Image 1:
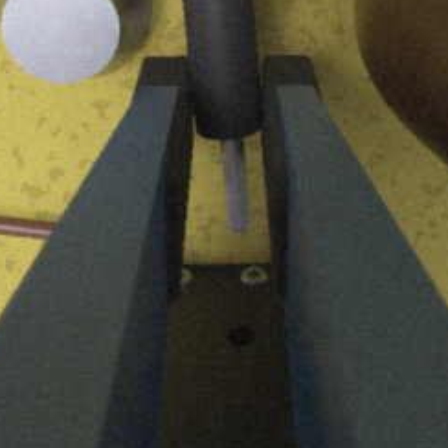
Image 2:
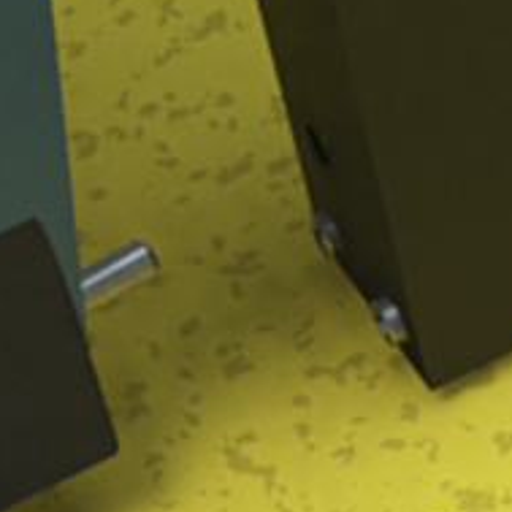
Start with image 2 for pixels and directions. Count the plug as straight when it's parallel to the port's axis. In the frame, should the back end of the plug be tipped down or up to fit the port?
up

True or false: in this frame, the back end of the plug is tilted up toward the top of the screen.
False

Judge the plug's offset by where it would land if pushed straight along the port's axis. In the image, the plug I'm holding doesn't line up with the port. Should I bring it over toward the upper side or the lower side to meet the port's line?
upper

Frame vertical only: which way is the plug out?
Toward the bottom

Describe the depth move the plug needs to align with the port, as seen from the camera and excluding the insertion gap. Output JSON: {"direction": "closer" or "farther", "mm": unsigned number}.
{"direction": "closer", "mm": 2}

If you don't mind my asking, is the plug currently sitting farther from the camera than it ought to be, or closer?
farther

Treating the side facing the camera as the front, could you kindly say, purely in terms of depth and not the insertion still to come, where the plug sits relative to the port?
Behind it
